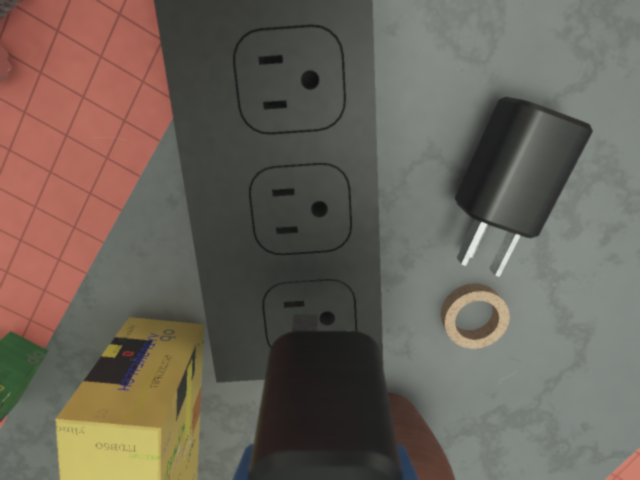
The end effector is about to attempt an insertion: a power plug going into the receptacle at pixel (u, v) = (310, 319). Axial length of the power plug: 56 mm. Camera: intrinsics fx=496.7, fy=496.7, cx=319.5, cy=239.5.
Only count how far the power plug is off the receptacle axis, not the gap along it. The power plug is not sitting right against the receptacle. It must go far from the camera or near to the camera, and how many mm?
Far from the camera, by 13.9 mm.
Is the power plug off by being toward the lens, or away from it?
Toward the lens, 13.9 mm.
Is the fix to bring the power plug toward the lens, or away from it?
Away from the lens, 13.9 mm.
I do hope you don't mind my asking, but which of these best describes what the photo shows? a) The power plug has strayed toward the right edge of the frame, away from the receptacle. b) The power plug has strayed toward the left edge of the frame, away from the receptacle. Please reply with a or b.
a
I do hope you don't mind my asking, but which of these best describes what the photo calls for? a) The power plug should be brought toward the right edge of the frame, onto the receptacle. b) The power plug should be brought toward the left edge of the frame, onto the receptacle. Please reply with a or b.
b
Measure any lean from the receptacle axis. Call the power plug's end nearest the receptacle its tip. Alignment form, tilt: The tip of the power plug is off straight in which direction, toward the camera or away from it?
The tip is off straight by 2° toward the camera.
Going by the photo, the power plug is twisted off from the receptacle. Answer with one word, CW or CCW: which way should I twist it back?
CCW
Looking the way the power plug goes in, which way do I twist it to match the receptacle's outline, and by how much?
Counterclockwise, 3°
